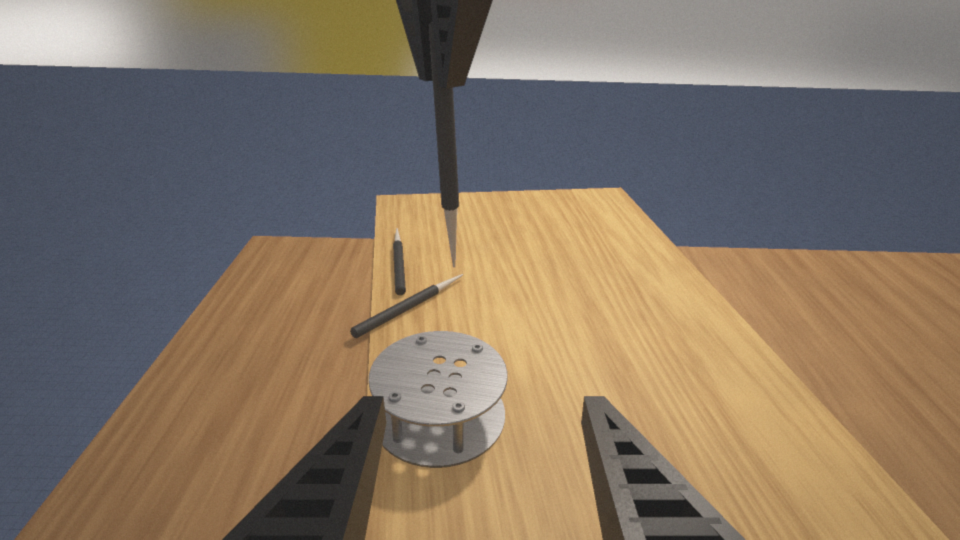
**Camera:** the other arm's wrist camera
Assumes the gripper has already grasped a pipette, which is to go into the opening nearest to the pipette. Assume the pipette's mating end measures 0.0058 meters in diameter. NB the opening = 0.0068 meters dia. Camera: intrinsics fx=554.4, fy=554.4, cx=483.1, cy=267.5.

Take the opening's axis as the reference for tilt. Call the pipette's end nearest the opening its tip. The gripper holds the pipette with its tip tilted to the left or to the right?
The tip is tilted to the right.
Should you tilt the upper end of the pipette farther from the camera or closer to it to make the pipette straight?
closer
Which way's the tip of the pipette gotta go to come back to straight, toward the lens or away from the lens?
Away
